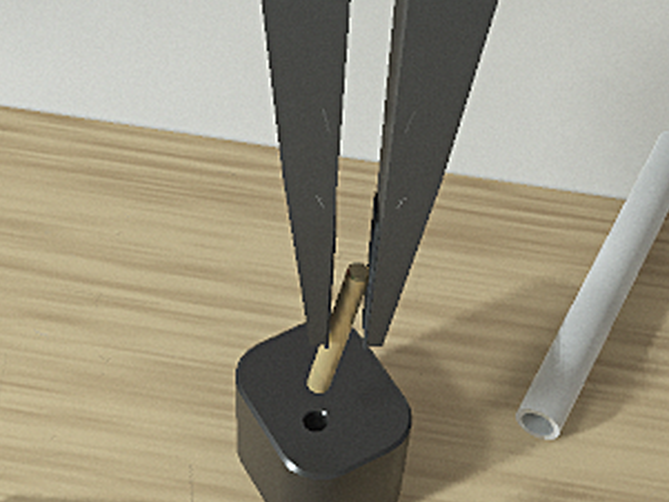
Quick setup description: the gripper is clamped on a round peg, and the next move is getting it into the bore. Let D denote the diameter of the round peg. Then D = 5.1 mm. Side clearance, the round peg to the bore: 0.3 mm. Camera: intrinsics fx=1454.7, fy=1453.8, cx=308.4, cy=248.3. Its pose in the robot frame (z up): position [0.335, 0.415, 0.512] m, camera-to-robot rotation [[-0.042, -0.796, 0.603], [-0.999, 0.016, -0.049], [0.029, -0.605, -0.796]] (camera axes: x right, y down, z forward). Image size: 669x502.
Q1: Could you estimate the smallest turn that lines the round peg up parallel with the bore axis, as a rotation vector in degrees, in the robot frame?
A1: [-9, 0, 0]

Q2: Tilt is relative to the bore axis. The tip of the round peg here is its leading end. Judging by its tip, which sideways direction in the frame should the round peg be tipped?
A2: Right

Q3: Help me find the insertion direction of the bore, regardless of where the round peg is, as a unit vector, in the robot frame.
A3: [0.00, 0.00, -1.00]

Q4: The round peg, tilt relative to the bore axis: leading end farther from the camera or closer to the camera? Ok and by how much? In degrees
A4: closer, 1°

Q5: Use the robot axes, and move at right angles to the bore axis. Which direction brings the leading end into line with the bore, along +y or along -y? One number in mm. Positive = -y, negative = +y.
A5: 0.1

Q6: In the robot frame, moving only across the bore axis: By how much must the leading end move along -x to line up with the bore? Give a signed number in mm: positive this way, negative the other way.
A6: -0.8

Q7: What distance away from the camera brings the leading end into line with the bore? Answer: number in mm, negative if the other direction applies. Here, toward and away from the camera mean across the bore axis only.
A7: 0.8

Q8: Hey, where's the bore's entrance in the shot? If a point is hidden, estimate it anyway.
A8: (315, 420)

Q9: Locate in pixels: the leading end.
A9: (317, 384)

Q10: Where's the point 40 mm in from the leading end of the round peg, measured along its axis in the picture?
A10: (355, 283)

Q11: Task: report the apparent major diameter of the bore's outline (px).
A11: 24 px

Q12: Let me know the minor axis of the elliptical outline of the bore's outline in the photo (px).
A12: 20 px

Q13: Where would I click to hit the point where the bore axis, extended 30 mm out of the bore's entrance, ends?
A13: (320, 351)

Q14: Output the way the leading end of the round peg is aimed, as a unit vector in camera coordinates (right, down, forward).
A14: [-0.19, 0.60, 0.78]

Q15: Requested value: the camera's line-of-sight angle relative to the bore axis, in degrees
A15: 31°

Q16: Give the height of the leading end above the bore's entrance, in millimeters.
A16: 17.2 mm

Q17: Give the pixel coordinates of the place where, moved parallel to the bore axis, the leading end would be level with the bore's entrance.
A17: (315, 423)

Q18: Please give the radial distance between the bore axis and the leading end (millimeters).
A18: 0.8 mm
